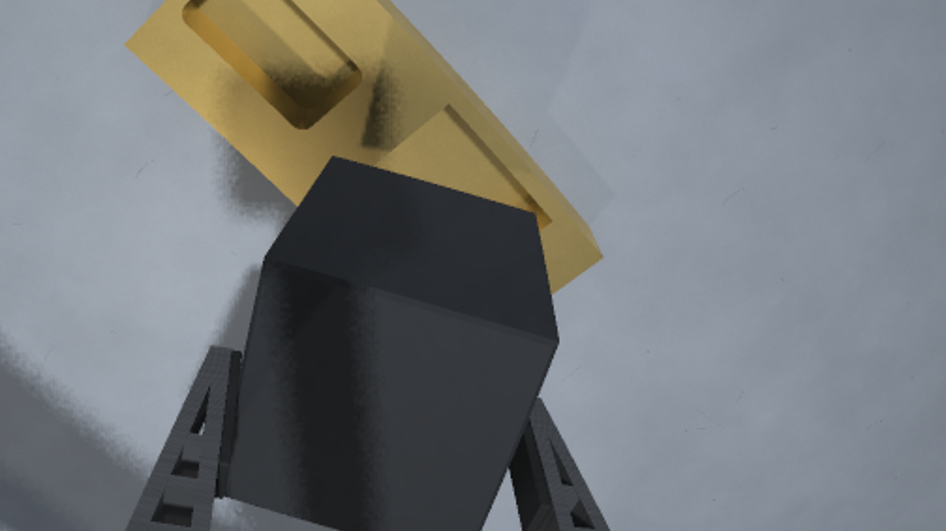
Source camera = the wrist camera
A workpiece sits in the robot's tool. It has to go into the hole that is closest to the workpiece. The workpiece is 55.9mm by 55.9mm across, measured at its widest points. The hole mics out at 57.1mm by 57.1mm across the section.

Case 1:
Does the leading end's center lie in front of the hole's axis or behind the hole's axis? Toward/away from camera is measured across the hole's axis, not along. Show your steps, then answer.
Leading end at [407, 276], hole at [439, 214]
Gap along the axis ≈ 63.3 mm
Pushed straight in, it lands at [402, 184]
Its miss has a component of 33.1 px toward the viewer
Scale that way ≈ 2.64 px/mm
Offset = 33.1 / 2.64 = 12.5 mm
Answer: In front

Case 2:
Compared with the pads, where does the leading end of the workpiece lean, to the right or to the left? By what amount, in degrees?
Right, 12°

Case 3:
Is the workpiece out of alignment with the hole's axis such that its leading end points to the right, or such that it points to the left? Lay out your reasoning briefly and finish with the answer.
Leading end at [407, 276]
50 mm back along its center line: [389, 358]
If it were straight, that would be at [413, 385]
The difference has a component of 20.7 px to the left
At about 4.42 px/mm, that's 20.7 / 4.42 = 4.7 mm
Its back end leans asin(4.7 / 50) = 5° that way, so its leading end points to the right
Answer: Right

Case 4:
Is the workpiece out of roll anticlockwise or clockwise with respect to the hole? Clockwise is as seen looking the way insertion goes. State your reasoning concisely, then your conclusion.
Across its leading end, its midline runs from [313, 249] to [500, 303]
Matched to the hole, that would run from [342, 204] to [468, 345]
So it's rolled about 34° anticlockwise
Answer: Anticlockwise

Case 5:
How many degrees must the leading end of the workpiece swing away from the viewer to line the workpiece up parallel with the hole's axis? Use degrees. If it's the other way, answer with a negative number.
-9
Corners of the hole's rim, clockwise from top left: [323, 208], [449, 103], [552, 221], [429, 312]
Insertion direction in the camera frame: [0.06, -0.56, 0.83]
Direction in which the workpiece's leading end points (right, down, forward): [0.17, -0.43, 0.88]
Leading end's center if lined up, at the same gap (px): [452, 310]
